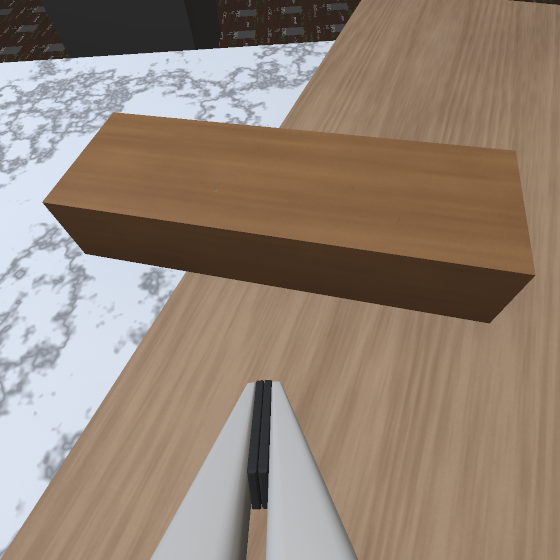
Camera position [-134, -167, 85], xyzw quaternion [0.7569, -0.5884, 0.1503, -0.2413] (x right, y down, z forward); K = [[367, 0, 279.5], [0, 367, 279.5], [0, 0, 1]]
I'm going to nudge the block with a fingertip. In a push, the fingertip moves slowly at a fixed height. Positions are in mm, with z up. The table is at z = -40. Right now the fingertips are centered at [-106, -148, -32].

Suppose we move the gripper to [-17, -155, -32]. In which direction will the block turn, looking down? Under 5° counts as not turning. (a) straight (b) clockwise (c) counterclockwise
c
